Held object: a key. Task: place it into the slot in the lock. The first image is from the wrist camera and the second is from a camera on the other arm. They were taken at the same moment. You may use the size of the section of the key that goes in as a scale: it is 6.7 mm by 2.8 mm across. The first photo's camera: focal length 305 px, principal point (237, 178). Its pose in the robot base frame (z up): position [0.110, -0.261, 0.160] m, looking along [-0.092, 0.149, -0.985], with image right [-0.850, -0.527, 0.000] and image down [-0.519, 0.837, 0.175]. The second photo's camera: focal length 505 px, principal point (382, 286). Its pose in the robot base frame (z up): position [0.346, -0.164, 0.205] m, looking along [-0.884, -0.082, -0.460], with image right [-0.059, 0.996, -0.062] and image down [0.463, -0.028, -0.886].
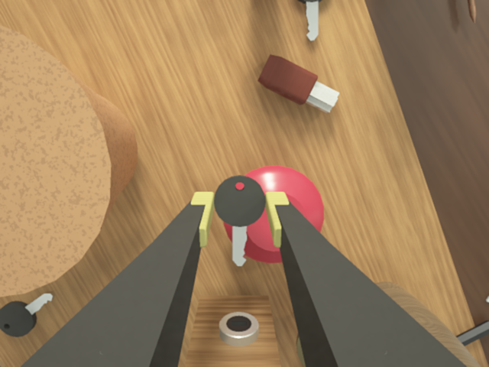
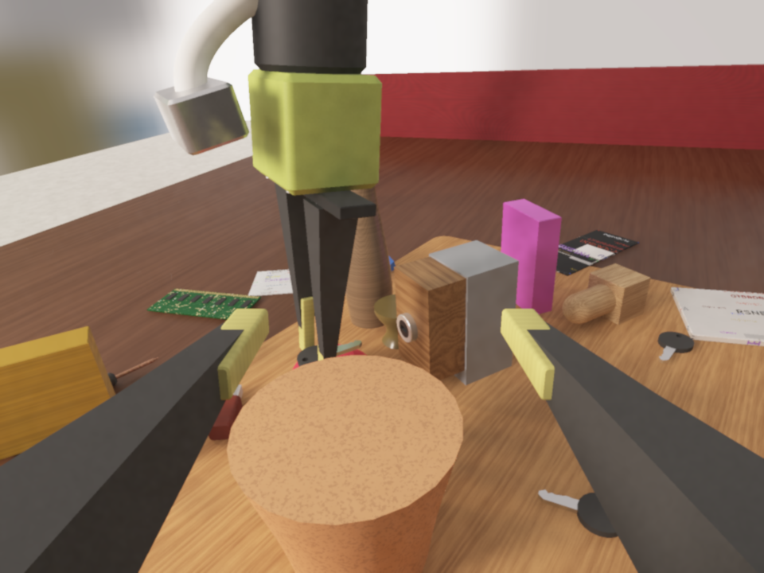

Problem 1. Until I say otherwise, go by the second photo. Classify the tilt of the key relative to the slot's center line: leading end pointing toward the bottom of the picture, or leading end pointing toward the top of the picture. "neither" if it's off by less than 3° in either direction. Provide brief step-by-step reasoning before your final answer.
Leading end at (361, 342)
30 mm back along its center line: (318, 357)
If it were straight, that would be at (318, 357)
The difference has a component of 0.0 px toward the bottom of the picture
At about 1.61 px/mm, that's 0.0 / 1.61 = 0.0 mm
Its rear end leans asin(0.0 / 30) = 0° that way
=> neither

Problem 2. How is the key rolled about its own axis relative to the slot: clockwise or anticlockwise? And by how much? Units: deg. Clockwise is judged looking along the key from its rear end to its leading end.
0°

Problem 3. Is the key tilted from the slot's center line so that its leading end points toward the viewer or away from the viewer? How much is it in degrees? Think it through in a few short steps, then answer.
If it were straight, the key would be seen about 71° from end-on
It's seen about 71° from end-on
Its rear end leans 71 - 71 = 0°
=> 0°
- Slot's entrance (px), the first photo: (238, 323)
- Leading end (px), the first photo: (239, 264)
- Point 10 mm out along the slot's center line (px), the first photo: (238, 305)
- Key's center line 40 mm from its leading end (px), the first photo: (239, 182)
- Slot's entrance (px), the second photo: (403, 328)
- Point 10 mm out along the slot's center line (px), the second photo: (390, 333)
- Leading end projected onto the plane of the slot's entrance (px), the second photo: (403, 327)
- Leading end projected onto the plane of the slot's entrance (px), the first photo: (239, 324)

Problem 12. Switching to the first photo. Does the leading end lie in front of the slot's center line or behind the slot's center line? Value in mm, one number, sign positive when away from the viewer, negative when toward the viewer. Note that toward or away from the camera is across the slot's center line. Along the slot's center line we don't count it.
-0.6

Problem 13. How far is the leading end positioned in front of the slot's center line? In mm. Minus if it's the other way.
0.6
